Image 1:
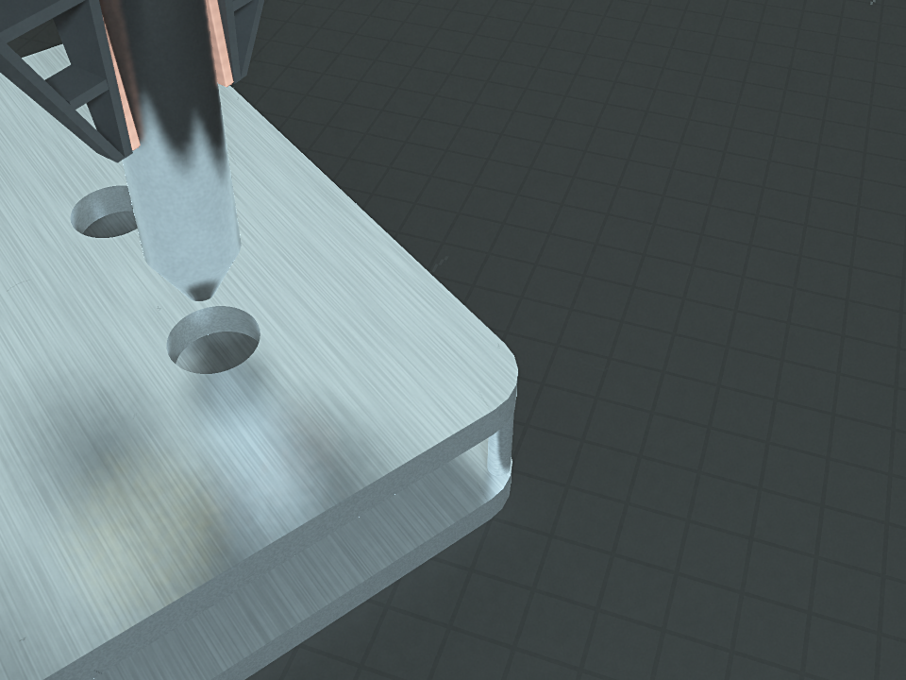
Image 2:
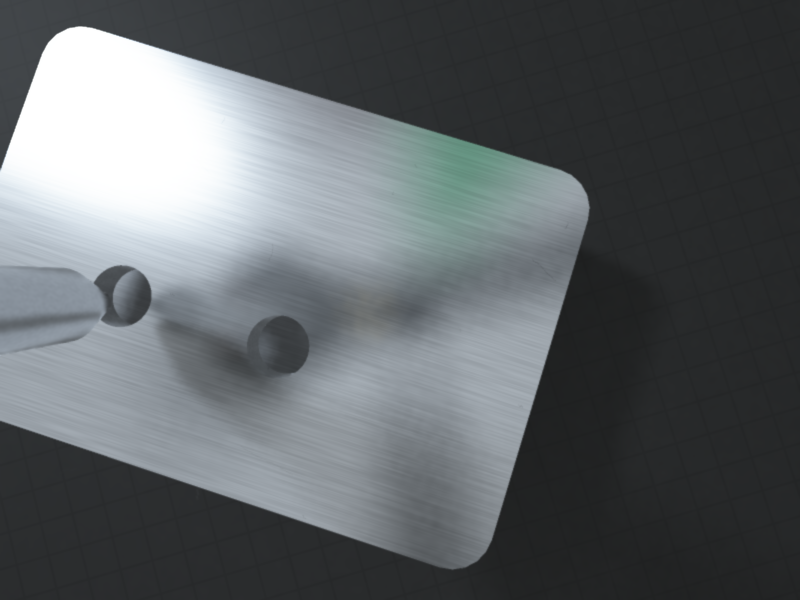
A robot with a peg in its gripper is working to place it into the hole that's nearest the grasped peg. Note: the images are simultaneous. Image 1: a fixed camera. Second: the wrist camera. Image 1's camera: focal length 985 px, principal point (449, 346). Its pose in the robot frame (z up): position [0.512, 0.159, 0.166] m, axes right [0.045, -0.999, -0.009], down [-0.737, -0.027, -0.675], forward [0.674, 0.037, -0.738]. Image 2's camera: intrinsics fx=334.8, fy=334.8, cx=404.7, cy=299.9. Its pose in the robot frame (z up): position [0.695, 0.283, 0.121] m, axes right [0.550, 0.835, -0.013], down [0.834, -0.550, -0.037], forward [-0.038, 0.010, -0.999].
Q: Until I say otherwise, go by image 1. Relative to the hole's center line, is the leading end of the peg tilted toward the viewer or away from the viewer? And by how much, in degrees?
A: 5° toward
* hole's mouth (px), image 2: (120, 296)
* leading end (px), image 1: (201, 292)
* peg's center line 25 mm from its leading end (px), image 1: (180, 182)
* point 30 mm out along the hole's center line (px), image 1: (182, 223)
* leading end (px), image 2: (101, 302)
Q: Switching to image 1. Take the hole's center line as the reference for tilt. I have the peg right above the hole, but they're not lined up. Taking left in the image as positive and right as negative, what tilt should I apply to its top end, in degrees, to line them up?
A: 4°
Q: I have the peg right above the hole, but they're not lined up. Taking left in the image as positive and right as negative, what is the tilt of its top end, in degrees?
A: -4°
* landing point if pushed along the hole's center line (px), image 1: (210, 326)
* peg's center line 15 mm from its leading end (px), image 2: (42, 306)
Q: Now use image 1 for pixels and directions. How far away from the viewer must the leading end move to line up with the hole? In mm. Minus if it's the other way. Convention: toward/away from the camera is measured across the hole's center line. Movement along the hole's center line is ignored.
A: -4
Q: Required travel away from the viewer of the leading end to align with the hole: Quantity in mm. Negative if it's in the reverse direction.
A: -4
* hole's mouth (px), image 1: (213, 338)
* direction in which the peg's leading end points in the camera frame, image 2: [-0.02, -0.06, 1.00]
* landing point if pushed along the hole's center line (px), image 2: (130, 303)
